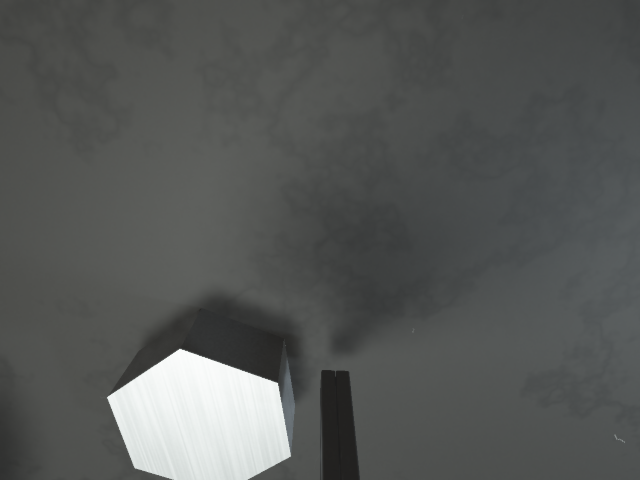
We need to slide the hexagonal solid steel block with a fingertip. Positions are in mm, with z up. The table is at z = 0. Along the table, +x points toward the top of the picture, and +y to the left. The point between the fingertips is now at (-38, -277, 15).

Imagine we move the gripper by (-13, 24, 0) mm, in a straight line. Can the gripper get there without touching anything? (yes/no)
no

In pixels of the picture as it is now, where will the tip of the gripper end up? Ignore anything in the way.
(271, 407)

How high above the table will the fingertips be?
15 mm

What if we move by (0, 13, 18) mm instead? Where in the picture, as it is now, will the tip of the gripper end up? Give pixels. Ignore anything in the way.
(297, 416)

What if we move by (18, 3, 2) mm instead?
(325, 344)

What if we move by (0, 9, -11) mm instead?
(310, 361)

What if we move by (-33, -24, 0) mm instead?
(392, 445)
